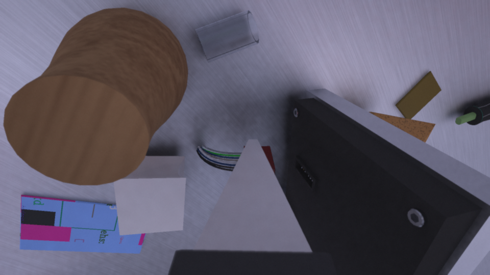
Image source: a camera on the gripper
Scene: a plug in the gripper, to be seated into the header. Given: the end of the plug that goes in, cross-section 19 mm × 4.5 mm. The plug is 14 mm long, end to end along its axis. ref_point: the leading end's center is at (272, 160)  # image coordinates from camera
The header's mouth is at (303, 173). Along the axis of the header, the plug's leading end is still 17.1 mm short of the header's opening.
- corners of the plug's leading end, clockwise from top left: (270, 145), (275, 169), (275, 175), (269, 152)
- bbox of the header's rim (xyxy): [295, 159, 312, 188]
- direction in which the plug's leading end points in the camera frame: [1.00, -0.05, 0.03]
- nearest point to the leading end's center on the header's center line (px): (273, 178)
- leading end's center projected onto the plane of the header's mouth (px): (302, 155)
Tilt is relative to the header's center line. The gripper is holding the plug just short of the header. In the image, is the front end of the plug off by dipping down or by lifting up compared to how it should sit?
down
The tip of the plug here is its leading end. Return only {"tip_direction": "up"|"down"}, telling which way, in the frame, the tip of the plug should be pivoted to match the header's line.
{"tip_direction": "up"}
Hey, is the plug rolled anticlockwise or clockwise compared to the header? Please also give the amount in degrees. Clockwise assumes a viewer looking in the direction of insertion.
5° clockwise
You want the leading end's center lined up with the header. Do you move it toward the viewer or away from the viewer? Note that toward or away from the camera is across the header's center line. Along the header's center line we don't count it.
away
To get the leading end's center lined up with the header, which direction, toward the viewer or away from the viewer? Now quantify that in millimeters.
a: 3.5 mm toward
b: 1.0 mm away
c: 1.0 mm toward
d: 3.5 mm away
d
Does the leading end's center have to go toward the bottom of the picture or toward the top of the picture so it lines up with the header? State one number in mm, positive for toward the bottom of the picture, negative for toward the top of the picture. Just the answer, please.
9.5
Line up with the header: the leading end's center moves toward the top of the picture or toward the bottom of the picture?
down
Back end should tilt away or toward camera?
toward
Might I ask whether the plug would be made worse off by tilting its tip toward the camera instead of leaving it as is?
Yes
